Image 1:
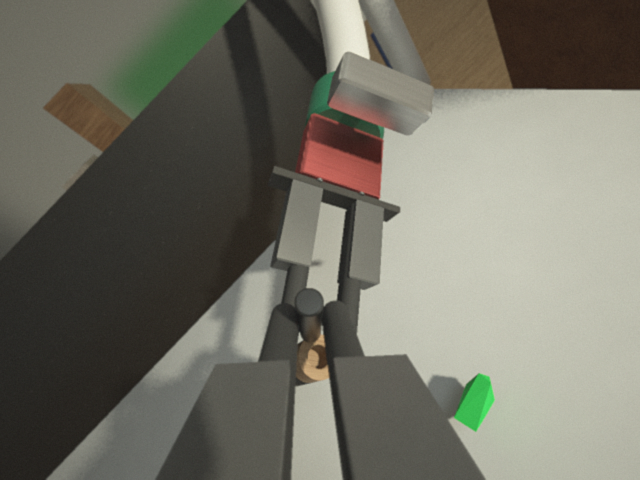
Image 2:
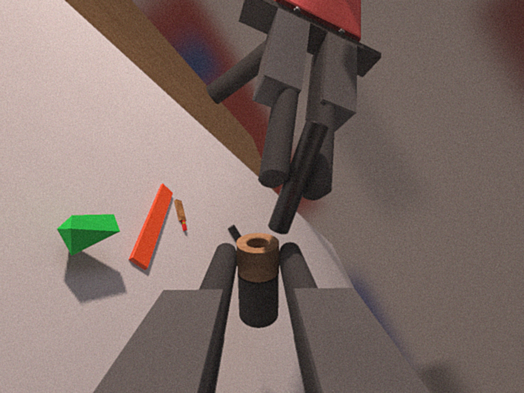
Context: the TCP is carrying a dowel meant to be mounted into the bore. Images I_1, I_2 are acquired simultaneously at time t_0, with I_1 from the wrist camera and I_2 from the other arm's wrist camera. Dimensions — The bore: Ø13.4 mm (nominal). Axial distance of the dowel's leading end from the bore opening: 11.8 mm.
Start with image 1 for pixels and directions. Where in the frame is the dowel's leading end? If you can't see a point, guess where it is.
(310, 332)

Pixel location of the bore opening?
(319, 356)

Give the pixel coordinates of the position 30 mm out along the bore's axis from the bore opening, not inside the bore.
(340, 347)

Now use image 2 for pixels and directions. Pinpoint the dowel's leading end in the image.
(277, 230)

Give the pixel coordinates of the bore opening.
(257, 242)

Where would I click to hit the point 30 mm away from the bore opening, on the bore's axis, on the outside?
(257, 193)

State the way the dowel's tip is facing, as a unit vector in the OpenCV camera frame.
[-0.32, 0.93, 0.20]

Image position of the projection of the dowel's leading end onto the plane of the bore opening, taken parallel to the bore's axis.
(277, 249)

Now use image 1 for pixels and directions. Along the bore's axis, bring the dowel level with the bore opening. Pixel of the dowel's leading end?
(303, 336)

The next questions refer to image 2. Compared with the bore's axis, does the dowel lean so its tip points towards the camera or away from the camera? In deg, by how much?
4.5° towards

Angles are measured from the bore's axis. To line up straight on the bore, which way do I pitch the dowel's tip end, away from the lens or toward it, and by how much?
Away from the lens, 4.5°

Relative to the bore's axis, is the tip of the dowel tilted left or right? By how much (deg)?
19.3° left

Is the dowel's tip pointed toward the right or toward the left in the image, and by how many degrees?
Toward the left, 19.3°

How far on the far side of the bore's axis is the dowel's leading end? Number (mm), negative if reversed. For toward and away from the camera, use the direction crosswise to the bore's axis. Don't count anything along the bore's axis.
-9

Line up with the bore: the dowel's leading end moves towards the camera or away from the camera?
Away

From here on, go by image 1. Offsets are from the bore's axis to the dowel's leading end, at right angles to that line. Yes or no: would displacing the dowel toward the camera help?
No

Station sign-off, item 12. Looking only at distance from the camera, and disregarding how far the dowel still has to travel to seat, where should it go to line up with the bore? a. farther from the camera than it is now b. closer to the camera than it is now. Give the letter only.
a
